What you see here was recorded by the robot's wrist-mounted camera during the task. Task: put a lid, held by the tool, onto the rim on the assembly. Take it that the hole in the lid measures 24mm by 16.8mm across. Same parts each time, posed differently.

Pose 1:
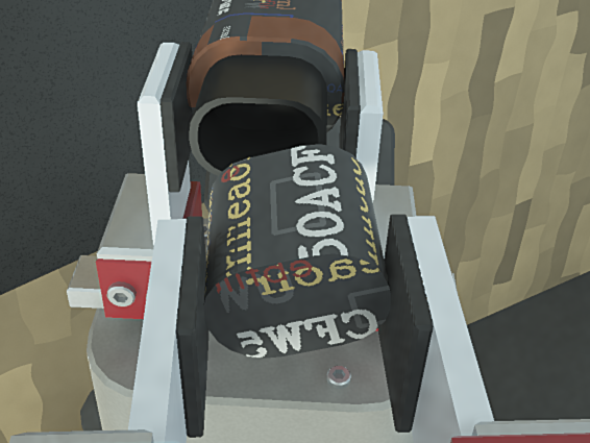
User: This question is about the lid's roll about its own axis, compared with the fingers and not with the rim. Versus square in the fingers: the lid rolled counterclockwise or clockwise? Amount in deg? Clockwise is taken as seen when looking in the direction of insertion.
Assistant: Counterclockwise, 15°

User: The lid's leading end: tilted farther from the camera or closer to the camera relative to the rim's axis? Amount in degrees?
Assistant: Closer, 4°

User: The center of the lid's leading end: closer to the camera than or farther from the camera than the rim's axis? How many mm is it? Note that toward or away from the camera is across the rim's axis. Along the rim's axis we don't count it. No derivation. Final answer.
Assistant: Farther, 4.4 mm

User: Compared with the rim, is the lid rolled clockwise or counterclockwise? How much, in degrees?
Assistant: Counterclockwise, 15°

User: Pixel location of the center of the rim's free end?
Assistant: (257, 140)

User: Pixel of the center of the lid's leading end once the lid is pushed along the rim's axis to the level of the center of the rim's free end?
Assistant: (292, 166)

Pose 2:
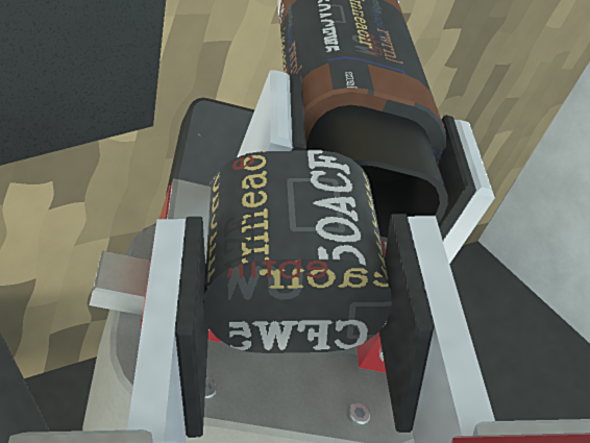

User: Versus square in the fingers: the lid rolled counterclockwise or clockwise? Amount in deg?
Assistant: 0°

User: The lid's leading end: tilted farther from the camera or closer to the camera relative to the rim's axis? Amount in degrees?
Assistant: 0°

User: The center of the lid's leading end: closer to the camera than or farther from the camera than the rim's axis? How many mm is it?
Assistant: Closer, 7.3 mm

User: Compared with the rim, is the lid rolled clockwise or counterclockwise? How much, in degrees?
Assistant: Counterclockwise, 17°

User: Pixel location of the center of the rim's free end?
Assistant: (380, 203)

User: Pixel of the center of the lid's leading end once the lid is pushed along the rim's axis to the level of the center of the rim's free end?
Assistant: (289, 182)

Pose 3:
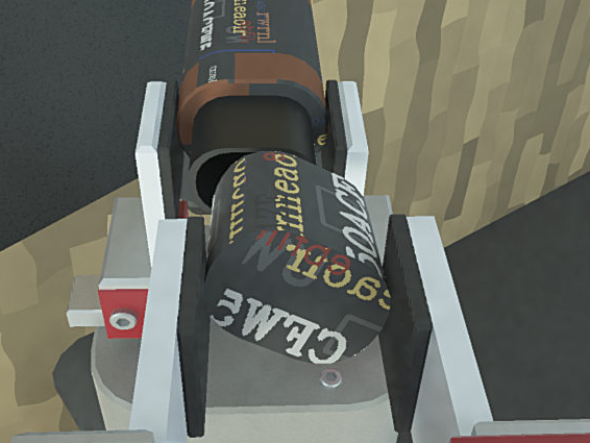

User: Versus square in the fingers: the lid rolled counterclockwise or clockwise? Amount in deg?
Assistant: Clockwise, 27°

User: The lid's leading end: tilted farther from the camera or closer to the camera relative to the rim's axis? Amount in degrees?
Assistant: Farther, 12°

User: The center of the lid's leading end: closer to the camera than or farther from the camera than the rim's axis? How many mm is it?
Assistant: Closer, 3.3 mm

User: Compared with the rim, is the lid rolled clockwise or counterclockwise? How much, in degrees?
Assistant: Clockwise, 27°

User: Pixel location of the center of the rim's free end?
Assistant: (253, 183)

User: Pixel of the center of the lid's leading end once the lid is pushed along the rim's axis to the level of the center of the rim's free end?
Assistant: (288, 168)

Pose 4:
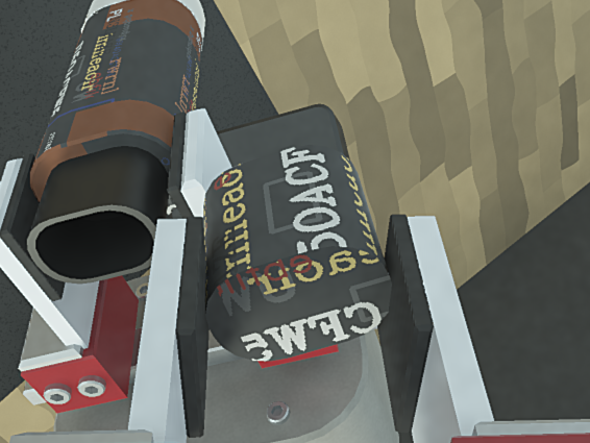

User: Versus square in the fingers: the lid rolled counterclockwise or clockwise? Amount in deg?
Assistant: Counterclockwise, 18°

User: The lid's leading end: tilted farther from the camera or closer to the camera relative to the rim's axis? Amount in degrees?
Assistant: Farther, 3°

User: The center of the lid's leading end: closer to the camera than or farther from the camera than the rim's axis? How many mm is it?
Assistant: Closer, 16.4 mm

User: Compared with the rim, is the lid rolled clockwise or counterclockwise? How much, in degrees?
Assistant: 0°

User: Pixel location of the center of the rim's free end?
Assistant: (95, 246)

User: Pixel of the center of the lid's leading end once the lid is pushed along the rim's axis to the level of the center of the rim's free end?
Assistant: (282, 190)

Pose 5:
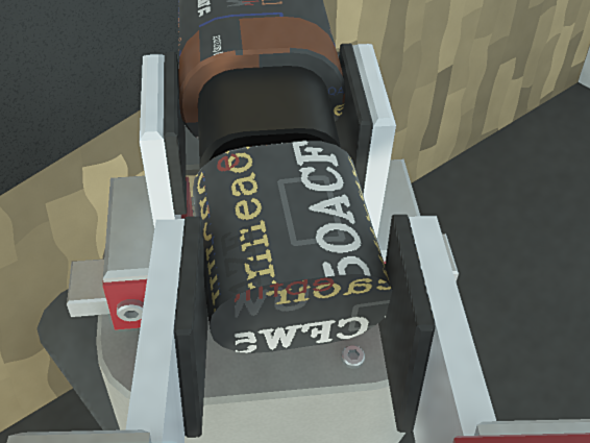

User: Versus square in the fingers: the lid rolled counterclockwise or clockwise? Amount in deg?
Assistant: Clockwise, 1°

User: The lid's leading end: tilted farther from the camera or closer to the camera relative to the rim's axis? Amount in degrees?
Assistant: Closer, 6°

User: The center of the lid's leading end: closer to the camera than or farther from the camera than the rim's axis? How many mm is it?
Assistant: Closer, 0.1 mm

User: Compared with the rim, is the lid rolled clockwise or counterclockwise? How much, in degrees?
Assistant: Clockwise, 1°

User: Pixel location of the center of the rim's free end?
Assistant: (271, 167)

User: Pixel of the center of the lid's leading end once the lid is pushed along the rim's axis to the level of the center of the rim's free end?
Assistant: (271, 167)

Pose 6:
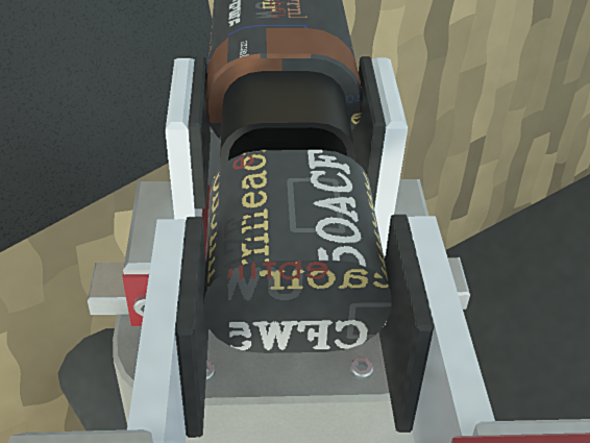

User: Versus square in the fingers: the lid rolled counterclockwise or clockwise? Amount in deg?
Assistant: 0°

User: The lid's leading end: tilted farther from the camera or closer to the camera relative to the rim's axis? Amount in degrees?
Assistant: 0°

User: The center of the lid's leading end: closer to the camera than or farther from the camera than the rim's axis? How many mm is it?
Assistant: 0.0 mm

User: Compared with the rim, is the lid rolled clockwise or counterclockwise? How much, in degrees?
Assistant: 0°

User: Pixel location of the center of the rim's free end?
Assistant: (287, 161)

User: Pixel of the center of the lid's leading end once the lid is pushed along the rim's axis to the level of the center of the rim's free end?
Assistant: (287, 161)

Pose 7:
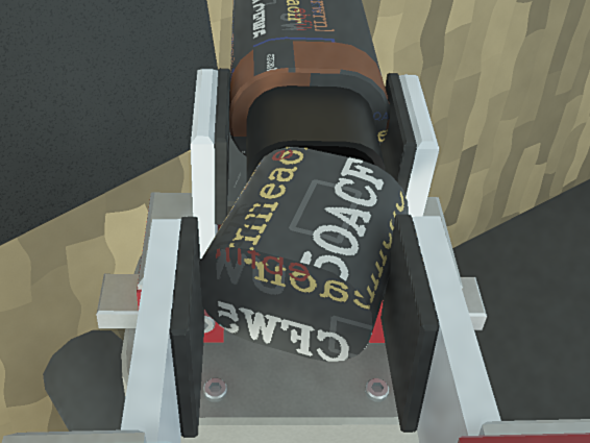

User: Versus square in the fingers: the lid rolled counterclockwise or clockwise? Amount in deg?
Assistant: 0°

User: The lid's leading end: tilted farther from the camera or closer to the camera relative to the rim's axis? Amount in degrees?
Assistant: Farther, 3°

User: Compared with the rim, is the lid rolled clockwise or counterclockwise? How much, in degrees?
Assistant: Counterclockwise, 2°

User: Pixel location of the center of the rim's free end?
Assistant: (316, 180)

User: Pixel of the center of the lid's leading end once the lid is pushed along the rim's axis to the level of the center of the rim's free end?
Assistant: (327, 179)
